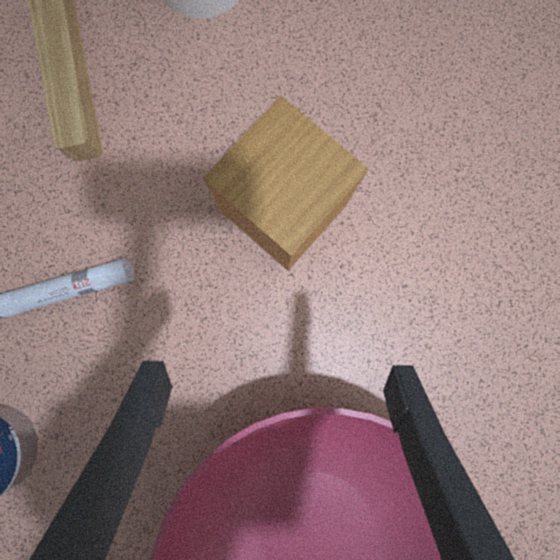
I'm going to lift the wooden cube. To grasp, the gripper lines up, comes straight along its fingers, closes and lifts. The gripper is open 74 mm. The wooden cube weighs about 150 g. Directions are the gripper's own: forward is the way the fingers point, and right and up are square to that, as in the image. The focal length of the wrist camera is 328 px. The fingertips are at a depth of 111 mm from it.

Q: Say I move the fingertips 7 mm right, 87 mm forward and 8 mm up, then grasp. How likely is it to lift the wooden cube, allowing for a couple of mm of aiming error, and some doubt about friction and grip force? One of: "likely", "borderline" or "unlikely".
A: unlikely

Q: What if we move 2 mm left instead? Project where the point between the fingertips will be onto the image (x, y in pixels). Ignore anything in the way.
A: (271, 376)

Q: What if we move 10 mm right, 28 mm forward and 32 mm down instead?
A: (299, 365)

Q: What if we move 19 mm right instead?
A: (334, 377)

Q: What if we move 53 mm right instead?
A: (434, 379)
